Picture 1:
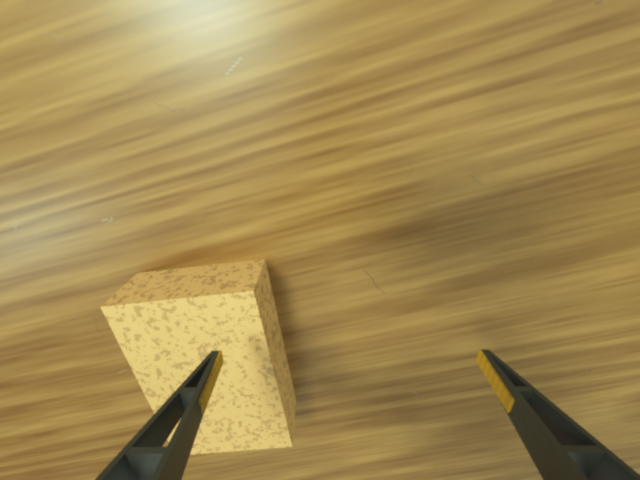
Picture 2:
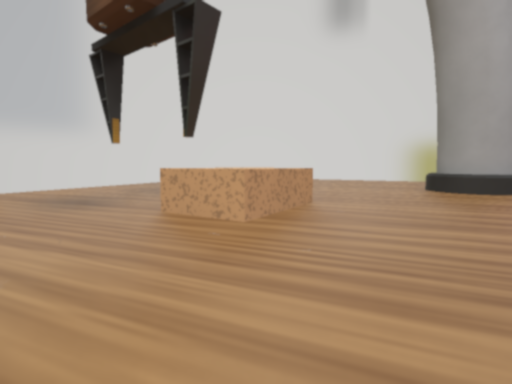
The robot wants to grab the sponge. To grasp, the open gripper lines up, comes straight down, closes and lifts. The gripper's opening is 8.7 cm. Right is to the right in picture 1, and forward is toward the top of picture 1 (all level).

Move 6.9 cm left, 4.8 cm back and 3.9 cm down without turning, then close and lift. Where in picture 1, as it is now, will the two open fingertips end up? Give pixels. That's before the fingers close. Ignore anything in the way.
[124, 369] and [290, 369]

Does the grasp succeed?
Yes.

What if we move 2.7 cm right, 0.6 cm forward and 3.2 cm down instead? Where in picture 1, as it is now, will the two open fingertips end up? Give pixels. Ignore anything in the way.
[306, 289] and [508, 288]

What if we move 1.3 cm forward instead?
[217, 325] and [485, 324]

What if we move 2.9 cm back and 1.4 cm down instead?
[241, 382] and [446, 381]
